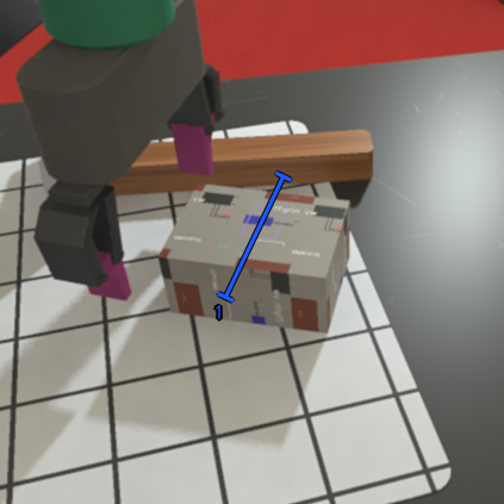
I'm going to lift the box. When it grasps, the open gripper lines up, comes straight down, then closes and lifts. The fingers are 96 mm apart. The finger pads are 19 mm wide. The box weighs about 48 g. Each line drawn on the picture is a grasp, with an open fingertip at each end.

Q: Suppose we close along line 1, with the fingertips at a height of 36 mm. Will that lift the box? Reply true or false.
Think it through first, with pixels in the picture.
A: Open fingertips: [225, 297] and [283, 176]
Way in: clear.
The fingers overlap it by 3 mm from their tips.
Width at the pads: 59 mm
Once gripped, the pads press on it head-on.
Weight: about 48 g
Center of mass: [261, 256], 1 mm horizontally from the middle of where it's gripped
The pads can hold that.
Answer: true
